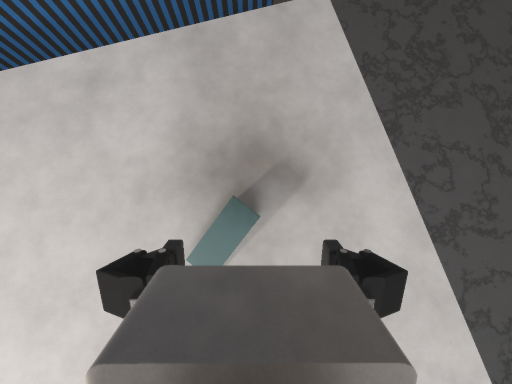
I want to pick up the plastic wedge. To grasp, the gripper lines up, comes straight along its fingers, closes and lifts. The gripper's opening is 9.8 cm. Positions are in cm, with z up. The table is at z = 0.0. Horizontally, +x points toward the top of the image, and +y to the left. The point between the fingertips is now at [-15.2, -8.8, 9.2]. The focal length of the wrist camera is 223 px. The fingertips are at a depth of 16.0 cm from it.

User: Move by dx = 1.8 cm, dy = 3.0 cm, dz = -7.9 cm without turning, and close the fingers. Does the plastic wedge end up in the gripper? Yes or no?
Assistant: Yes
